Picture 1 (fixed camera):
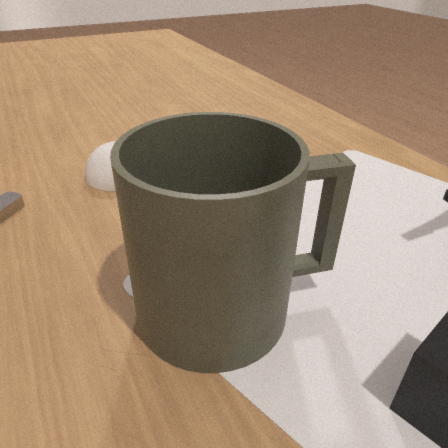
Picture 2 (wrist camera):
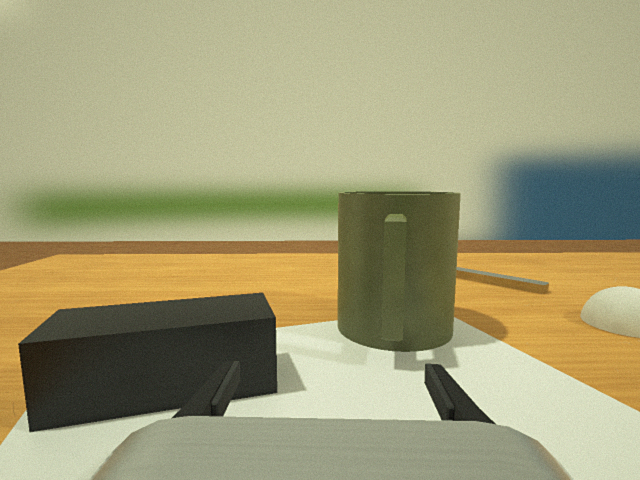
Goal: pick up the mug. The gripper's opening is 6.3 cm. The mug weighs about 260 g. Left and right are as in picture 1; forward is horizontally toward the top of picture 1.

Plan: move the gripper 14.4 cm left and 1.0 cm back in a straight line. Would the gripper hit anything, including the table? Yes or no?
Yes
